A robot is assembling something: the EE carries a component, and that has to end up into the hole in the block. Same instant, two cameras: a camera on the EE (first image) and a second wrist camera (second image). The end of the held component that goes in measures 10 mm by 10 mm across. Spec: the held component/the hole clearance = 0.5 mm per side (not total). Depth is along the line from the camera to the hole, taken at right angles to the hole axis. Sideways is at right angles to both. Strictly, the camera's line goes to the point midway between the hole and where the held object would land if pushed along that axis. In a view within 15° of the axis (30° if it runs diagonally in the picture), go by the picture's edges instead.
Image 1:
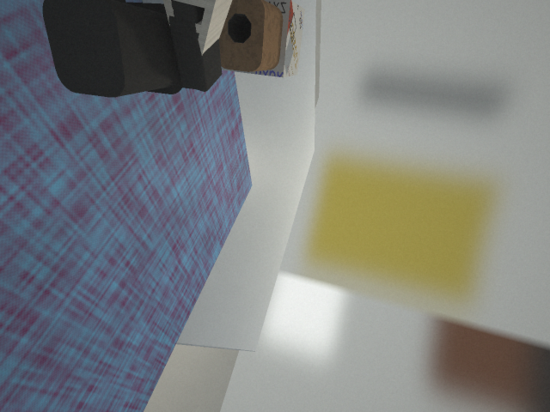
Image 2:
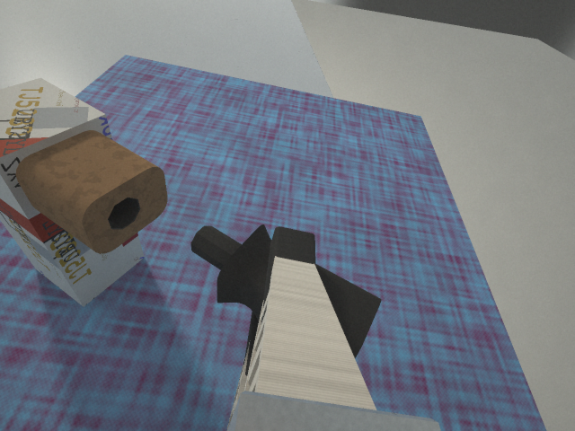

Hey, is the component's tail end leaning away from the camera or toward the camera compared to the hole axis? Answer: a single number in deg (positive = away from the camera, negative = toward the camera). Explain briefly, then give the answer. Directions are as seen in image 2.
If it were straight, the component would be seen about 65° from end-on
It's seen about 65° from end-on
Its tail end leans 65 - 65 = 0°
Final answer: 0
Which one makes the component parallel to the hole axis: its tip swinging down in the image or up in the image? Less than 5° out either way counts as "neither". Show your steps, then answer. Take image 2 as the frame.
Tip at (200, 237)
50 mm back along its center line: (329, 318)
If it were straight, that would be at (329, 318)
The difference has a component of 0.0 px down in the image
At about 3.38 px/mm, that's 0.0 / 3.38 = 0.0 mm
Its tail end leans asin(0.0 / 50) = 0° that way
Final answer: neither
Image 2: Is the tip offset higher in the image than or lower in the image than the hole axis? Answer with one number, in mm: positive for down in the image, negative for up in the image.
-6.7
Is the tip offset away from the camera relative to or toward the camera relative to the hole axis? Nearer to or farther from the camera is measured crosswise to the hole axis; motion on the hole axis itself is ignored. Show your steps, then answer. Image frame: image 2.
Image 2: tip at (200, 237), hole at (125, 213)
Image 1: tip at (204, 52), hole at (239, 28)
Let g be the gap along the axis, d the offset away from image 2's camera, and s the offset downward in image 2
s ≈ -6.7 mm
In image 2 it looks 23.4 mm out along the axis: 0.8 g + 0.61 d + 0.02 s = 23.4
In image 1 it looks 11.1 mm across the axis (down is positive): 0.56 d - 0.83 s = 11.1
Solving: g = 21.9 mm, d = 9.9 mm
Final answer: Away
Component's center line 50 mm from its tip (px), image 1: (114, 49)
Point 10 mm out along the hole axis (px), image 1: (230, 26)
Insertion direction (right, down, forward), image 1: [0.29, -0.42, 0.86]
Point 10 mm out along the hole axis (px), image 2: (147, 228)
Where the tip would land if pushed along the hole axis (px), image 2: (152, 207)
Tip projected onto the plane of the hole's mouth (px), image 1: (227, 53)
